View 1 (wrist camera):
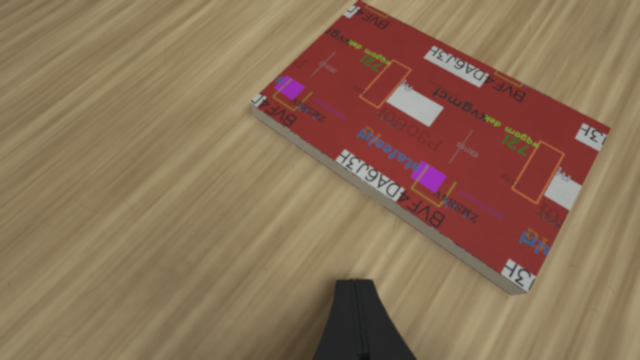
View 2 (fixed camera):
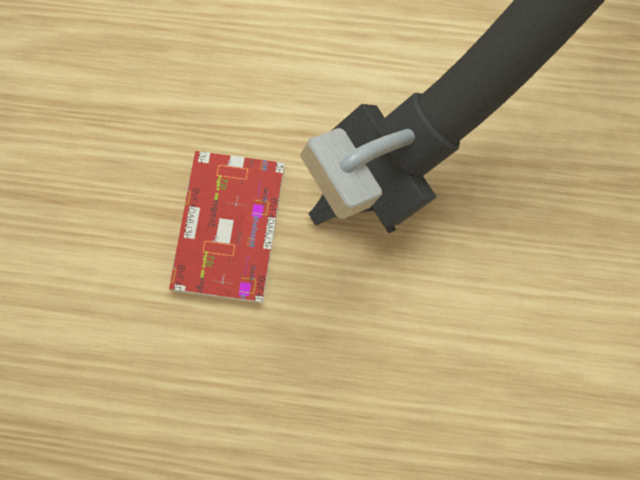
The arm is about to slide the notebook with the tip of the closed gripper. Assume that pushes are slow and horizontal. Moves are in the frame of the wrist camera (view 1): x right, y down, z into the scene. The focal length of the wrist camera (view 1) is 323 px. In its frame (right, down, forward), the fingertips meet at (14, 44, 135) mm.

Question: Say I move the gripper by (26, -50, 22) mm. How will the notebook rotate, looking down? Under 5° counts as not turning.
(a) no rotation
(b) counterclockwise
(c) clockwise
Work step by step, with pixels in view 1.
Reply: The push goes from (353, 284) to (402, 167).
In view 1, it goes mostly up.
The center of mass is at (421, 122).
The push's line passes through the center of mass.
Pushing up, through the center of mass, slides it with almost no turn.
Answer: a

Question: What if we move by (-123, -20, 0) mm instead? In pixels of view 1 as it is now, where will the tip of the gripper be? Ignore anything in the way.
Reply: (59, 236)

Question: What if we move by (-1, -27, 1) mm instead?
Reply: (351, 218)

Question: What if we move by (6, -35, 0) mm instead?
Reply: (369, 201)
